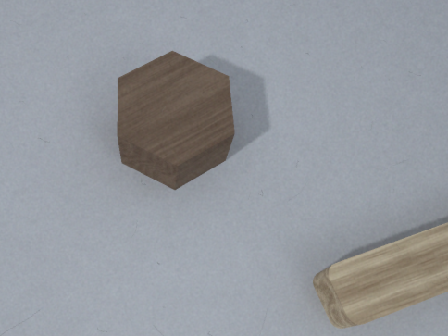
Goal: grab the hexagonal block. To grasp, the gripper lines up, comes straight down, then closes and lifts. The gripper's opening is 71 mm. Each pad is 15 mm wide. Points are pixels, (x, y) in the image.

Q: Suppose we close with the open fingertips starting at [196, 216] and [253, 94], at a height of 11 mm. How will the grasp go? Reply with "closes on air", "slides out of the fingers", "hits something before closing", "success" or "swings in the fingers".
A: slides out of the fingers
